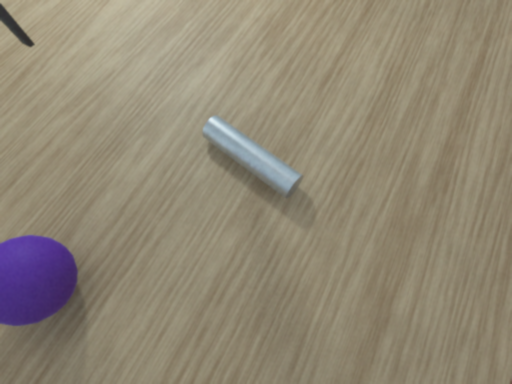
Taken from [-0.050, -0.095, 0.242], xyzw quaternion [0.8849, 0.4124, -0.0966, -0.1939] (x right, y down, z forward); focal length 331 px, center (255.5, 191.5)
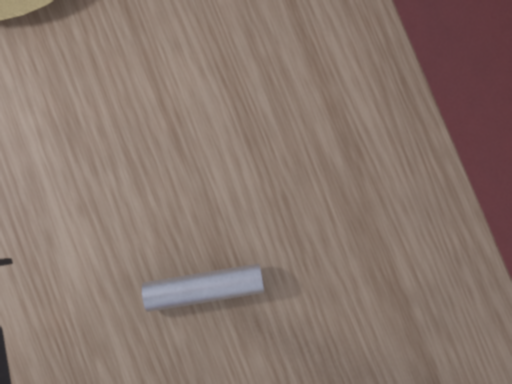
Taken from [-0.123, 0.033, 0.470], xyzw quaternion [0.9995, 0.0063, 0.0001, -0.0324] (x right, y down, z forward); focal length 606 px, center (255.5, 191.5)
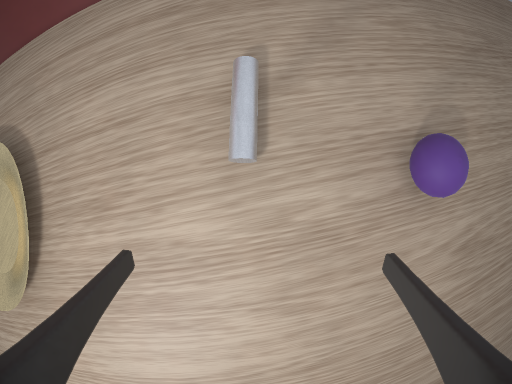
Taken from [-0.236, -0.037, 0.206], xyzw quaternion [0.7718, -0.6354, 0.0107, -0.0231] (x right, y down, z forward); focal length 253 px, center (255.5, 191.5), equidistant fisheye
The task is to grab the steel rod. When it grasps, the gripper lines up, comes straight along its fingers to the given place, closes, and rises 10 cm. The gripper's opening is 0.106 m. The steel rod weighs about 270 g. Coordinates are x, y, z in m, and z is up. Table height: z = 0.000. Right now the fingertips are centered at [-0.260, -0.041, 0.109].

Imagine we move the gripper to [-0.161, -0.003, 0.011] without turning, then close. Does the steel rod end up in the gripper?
Yes
